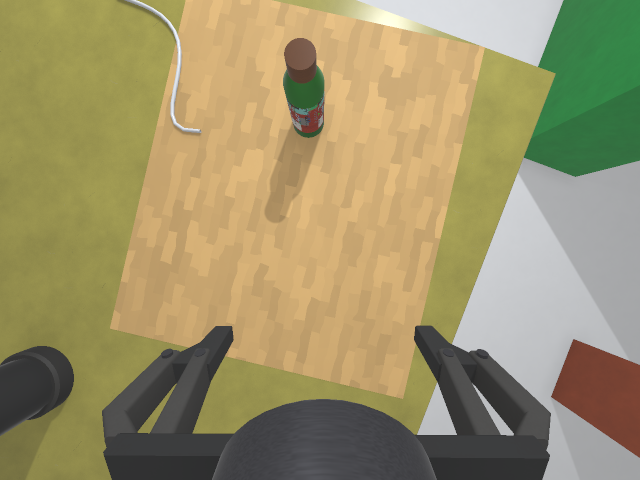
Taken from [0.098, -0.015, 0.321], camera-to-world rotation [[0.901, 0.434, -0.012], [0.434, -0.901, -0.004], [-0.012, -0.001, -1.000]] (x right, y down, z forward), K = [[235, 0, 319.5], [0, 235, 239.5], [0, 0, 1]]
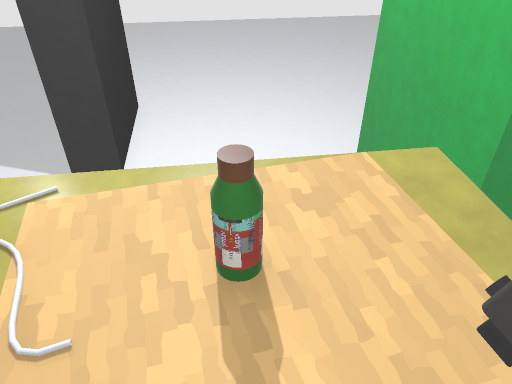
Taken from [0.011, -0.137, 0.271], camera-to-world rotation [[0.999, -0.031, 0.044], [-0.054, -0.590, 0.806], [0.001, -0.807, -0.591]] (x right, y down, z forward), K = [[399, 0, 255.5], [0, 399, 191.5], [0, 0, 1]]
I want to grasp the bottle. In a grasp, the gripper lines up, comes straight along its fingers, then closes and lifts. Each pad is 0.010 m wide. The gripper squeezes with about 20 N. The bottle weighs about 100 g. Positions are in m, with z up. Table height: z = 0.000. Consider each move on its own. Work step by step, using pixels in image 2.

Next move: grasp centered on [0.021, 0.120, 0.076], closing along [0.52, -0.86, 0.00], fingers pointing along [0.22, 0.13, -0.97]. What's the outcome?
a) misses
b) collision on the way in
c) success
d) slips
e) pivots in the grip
Open fingertips: [218, 170] and [288, 234]
Their height above the table: 0.076 m
Way in: clear.
The fingers overlap it by 0.045 m from their tips.
Width at the pads: 0.041 m
Once gripped, the pads press on it about 10° from head-on.
Weight: about 100 g
Center of mass: [237, 220]
The pads can hold that.
Answer: c

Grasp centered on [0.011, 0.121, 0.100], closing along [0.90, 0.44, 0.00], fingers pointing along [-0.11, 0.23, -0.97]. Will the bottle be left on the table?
Open fingertips: [174, 192] and [291, 157]
Their height above the table: 0.100 m
Way in: clear.
The fingers overlap it by 0.020 m from their tips.
Width at the pads: 0.027 m
Once gripped, the pads press on it head-on.
Weight: about 100 g
Center of mass: [237, 220]
The pads can hold that.
Answer: No.

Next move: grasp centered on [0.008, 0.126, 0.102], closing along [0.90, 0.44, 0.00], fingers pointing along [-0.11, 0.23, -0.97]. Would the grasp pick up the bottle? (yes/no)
Open fingertips: [171, 187] and [288, 152]
Their height above the table: 0.102 m
Way in: clear.
The fingers overlap it by 0.018 m from their tips.
Width at the pads: 0.027 m
Once gripped, the pads press on it head-on.
Weight: about 100 g
Center of mass: [237, 220]
The pads can hold that.
Answer: yes
